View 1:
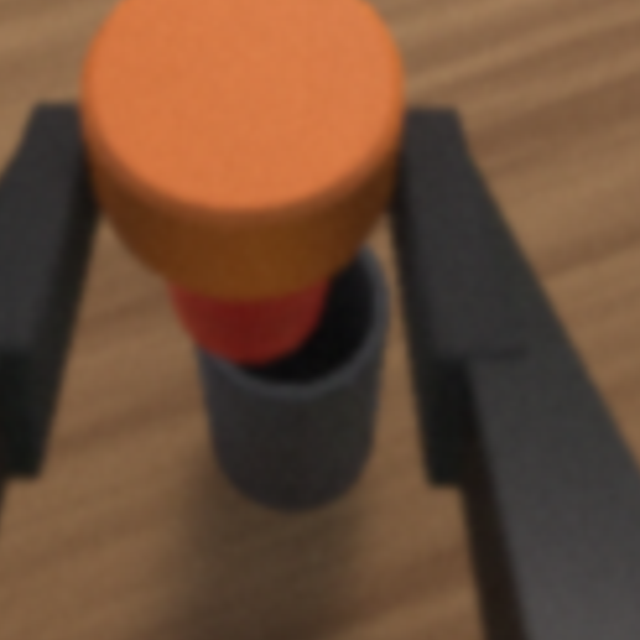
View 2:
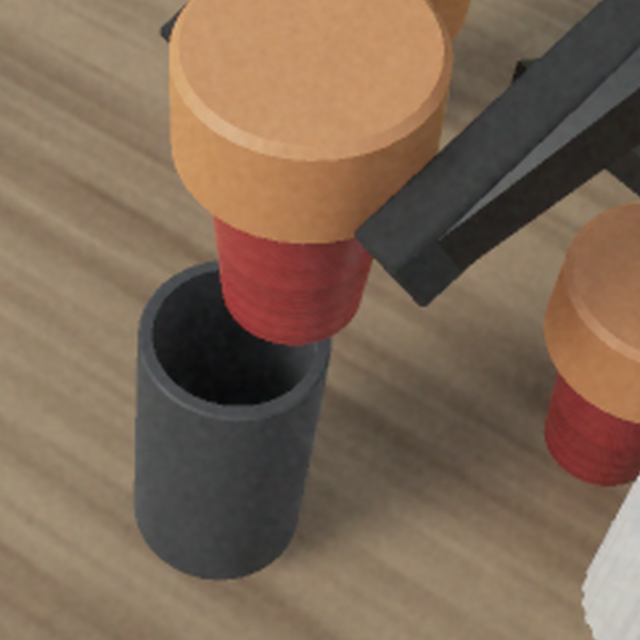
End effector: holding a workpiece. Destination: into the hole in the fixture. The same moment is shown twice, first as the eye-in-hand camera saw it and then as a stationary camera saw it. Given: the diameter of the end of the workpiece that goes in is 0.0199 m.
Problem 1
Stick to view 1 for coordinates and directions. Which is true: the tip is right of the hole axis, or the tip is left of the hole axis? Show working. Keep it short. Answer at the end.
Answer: Tip at x=246, y=288, hole at x=289, y=299
Gap along the axis ≈ 12.7 mm
Pushed straight in, it lands at x=250, y=333
Its miss has a component of 40.3 px left
Scale that way ≈ 8.44 px/mm
Offset = 40.3 / 8.44 = 4.8 mm
=> Left
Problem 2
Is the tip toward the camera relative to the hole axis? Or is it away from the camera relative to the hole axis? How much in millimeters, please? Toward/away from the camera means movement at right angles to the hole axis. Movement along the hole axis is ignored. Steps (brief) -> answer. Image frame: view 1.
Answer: View 1: tip at x=246, y=288, hole at x=289, y=299
View 2: tip at x=292, y=286, hole at x=234, y=335
Let g be the gap along the axis, d the offset away from view 1's camera, and s the offset to the right in view 1
s ≈ -4.8 mm
In view 1 it looks 1.2 mm out along the axis: 0.39 g + 0.92 d + 0.04 s = 1.2
In view 2 it looks 6.5 mm out along the axis: 0.56 g - 0.58 d + 0.59 s = 6.5
Solving: g = 12.7 mm, d = -3.9 mm
=> Toward, 3.9 mm
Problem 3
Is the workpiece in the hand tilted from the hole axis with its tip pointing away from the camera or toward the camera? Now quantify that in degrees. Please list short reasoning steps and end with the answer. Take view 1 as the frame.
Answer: If it were straight, the workpiece would be seen about 24° from end-on
It's seen about 26° from end-on
Its tail end leans 26 - 24 = 2° away from the camera, so its tip points toward the camera
=> Toward, 2°
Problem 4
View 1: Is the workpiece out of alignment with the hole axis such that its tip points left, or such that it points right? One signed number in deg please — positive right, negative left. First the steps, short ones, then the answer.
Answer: Tip at x=246, y=288
30 mm back along its center line: x=243, y=141
If it were straight, that would be at x=235, y=152
The difference has a component of 8.7 px right
At about 10.89 px/mm, that's 8.7 / 10.89 = 0.8 mm
Its tail end leans asin(0.8 / 30) = 2° that way, so its tip points left
=> -2
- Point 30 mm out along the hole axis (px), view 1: x=286, y=178
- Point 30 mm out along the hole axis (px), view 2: x=250, y=184
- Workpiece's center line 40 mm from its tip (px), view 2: x=310, y=50
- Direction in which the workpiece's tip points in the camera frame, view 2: [0.05, 0.58, 0.82]
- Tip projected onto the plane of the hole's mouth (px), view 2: x=283, y=345
